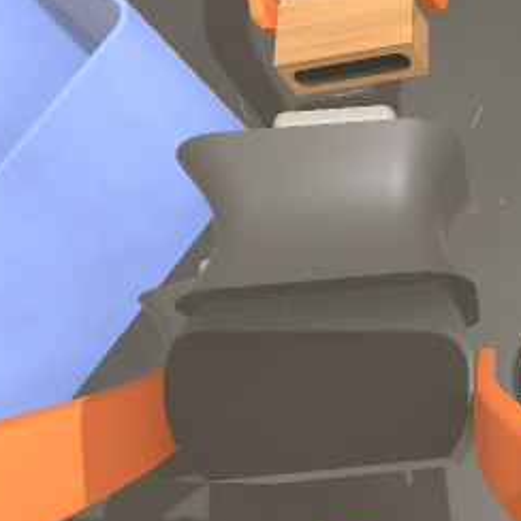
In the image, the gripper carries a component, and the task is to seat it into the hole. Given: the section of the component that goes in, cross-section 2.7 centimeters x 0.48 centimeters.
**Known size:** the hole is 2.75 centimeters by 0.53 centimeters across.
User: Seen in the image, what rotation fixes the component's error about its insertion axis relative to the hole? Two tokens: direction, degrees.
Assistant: anticlockwise 12
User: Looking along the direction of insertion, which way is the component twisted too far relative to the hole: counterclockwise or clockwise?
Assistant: clockwise
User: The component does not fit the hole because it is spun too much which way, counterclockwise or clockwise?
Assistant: clockwise
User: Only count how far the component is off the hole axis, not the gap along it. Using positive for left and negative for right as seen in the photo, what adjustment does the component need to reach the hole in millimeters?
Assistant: -3 mm
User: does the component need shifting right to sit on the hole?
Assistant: yes
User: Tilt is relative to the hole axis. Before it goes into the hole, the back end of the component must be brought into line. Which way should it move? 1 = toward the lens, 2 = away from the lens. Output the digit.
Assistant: 1
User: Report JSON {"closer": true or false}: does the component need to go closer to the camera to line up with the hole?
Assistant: {"closer": true}
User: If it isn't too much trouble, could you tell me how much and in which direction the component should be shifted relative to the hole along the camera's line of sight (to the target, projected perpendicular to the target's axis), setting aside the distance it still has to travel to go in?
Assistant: 4 mm toward the camera
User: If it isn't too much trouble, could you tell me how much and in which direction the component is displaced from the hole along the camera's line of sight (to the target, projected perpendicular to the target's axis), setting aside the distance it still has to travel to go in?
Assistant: 4 mm away from the camera
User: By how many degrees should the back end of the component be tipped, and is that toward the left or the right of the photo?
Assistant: 5°, toward the left.
